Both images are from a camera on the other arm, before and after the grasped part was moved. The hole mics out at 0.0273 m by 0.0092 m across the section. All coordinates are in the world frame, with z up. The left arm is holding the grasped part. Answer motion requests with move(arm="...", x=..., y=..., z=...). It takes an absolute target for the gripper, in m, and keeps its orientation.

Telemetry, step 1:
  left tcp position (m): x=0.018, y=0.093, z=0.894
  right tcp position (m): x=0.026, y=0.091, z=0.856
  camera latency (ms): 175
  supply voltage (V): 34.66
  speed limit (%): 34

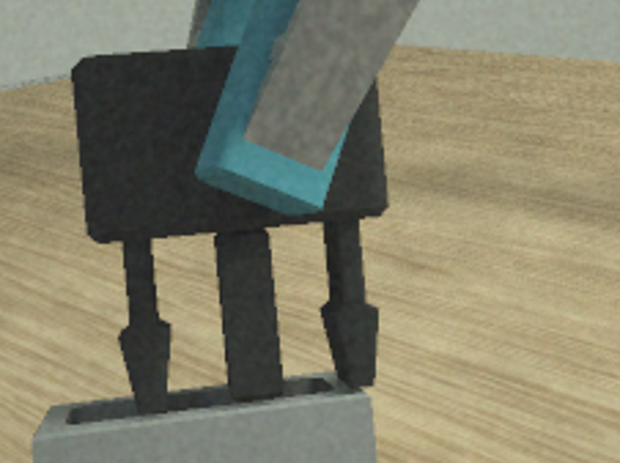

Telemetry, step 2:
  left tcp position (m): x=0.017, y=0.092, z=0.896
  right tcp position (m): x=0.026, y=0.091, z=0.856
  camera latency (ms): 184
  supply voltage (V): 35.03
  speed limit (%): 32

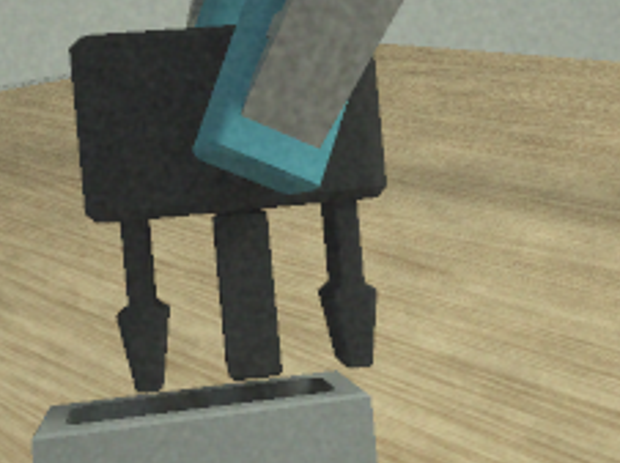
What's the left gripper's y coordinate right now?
0.092 m
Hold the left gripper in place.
move(arm="left", x=0.017, y=0.092, z=0.896)
